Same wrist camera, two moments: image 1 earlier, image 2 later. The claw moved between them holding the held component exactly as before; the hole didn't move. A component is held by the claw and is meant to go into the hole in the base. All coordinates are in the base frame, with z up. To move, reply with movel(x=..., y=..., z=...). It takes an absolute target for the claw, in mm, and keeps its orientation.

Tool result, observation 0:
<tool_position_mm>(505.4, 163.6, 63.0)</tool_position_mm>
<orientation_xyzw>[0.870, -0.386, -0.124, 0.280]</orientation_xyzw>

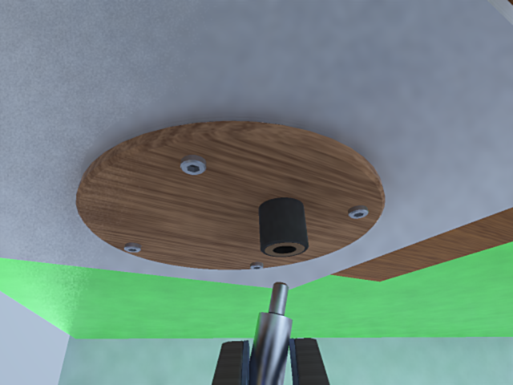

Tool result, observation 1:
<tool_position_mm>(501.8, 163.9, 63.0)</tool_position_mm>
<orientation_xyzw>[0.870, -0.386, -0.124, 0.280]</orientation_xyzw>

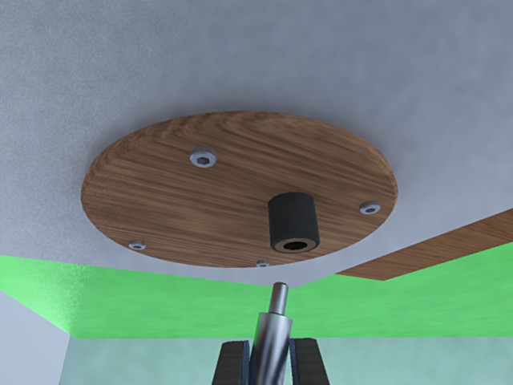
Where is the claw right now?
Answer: (501.8, 163.9, 63.0)

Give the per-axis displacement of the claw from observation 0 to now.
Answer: (-3.6, 0.3, 0.0)

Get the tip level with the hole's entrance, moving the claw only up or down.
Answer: movel(x=501.8, y=163.9, z=62.4)

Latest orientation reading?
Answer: [0.870, -0.386, -0.124, 0.280]
